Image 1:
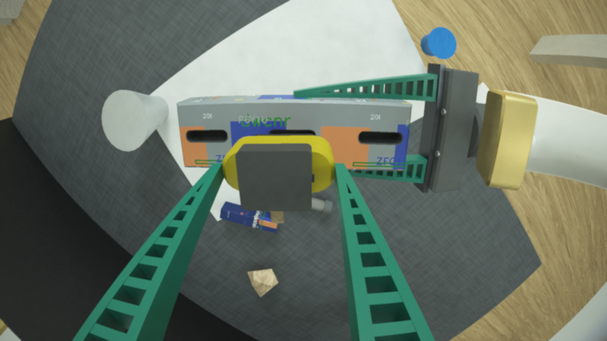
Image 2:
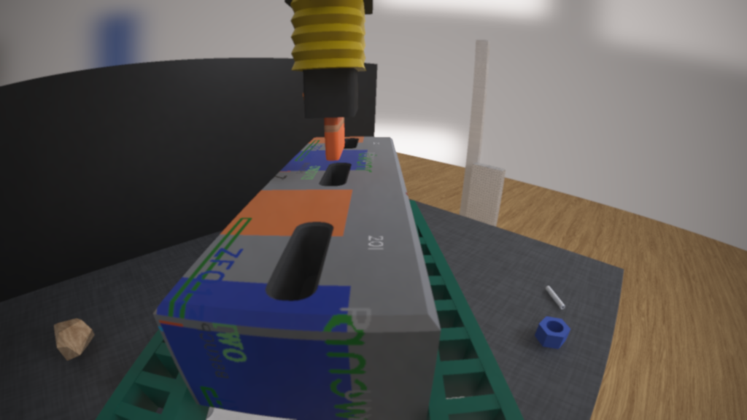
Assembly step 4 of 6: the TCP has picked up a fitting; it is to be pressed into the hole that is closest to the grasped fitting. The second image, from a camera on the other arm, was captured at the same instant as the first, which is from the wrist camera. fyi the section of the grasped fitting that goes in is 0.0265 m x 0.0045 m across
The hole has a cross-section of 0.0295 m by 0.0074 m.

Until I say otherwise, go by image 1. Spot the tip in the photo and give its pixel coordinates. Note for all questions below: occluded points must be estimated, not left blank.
[286, 139]

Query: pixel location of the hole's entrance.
[292, 136]

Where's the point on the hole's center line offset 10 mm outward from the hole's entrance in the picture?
[291, 140]

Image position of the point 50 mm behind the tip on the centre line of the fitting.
[277, 171]

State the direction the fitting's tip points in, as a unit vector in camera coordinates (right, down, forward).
[0.02, -0.36, 0.93]

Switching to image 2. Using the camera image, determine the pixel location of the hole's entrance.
[336, 173]

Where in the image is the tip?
[336, 152]

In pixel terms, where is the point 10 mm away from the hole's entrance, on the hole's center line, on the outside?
[335, 145]

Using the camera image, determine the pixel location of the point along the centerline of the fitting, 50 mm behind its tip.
[332, 12]

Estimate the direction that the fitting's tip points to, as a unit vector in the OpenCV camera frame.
[0.01, 0.94, 0.35]

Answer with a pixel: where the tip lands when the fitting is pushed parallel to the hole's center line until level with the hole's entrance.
[336, 170]

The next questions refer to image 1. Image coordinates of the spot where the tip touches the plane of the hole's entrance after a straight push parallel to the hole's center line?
[287, 136]

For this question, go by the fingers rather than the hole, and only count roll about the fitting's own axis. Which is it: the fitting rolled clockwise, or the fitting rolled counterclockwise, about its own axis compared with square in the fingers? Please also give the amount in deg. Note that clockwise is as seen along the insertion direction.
0 degrees

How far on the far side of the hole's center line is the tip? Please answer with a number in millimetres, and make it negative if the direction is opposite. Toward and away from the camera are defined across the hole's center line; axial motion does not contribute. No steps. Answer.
+1.1

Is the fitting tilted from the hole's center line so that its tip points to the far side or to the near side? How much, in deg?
0 degrees
